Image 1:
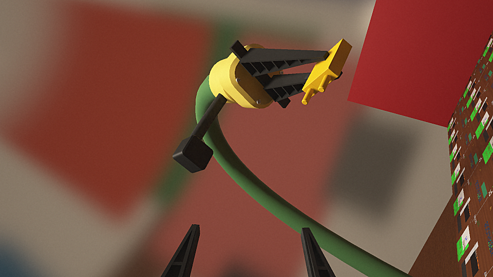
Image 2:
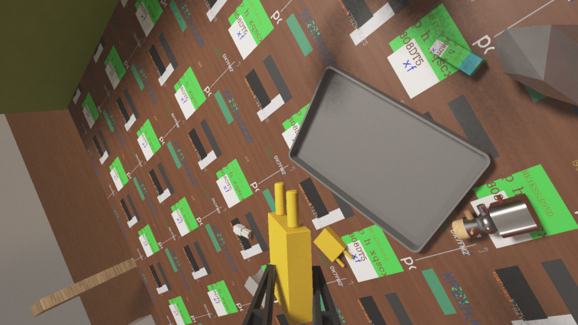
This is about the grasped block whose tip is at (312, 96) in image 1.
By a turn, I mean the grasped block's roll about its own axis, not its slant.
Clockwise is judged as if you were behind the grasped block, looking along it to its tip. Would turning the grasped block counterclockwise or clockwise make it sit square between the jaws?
Counterclockwise
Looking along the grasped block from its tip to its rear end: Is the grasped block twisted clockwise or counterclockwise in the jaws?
Counterclockwise
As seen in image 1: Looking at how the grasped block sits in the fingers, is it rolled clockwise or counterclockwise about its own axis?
Counterclockwise
